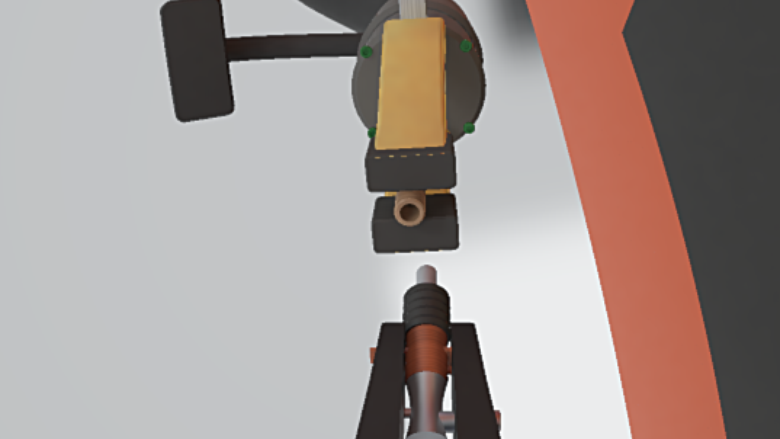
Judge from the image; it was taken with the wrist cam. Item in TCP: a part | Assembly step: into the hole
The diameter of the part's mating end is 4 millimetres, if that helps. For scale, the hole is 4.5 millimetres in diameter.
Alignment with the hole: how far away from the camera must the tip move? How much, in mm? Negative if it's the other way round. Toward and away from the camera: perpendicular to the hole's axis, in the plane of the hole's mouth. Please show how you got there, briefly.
Tip at (426, 272), hole at (409, 212)
Gap along the axis ≈ 23.2 mm
Pushed straight in, it lands at (426, 219)
Its miss has a component of 6.0 px away from the camera
Scale that way ≈ 4.04 px/mm
Offset = 6.0 / 4.04 = 1.5 mm
Answer: -1.5
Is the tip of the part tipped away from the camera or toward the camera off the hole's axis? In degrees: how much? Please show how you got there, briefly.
Tip at (426, 272)
30 mm back along its center line: (426, 394)
If it were straight, that would be at (427, 374)
The difference has a component of 21.4 px away from the camera
At about 4.91 px/mm, that's 21.4 / 4.91 = 4.4 mm
Its tail end leans asin(4.4 / 30) = 8° that way, so its tip points toward the camera
Answer: 8 degrees toward
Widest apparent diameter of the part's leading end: 21 px
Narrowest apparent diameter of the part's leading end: 16 px
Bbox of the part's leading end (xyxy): [416, 264, 437, 280]
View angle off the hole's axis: 25 degrees
